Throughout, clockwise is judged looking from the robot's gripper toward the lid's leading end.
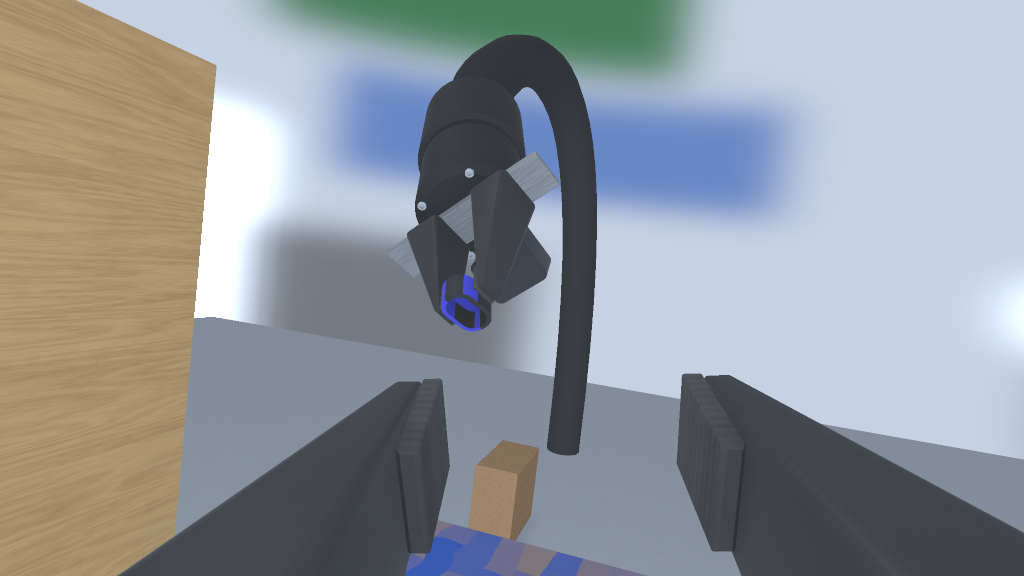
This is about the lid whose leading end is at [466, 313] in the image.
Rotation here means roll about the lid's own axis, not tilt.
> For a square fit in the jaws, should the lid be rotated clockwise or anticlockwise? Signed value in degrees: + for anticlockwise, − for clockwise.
4.7
